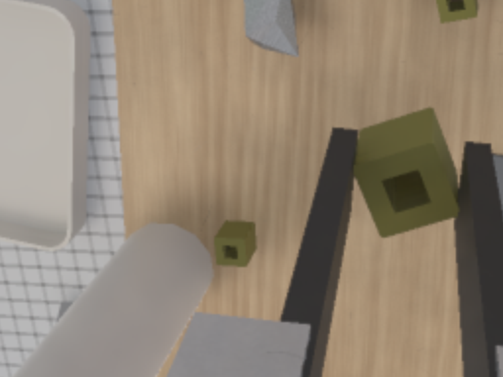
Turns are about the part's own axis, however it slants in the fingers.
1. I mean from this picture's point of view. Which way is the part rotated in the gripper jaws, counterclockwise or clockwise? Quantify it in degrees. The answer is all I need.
Counterclockwise, 25 degrees
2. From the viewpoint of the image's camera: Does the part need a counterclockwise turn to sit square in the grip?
No
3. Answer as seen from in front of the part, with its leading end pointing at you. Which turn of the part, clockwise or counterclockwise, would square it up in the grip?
Counterclockwise
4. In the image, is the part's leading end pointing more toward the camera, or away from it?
Away
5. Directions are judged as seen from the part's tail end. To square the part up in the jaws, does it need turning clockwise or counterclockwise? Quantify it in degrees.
Clockwise, 25 degrees
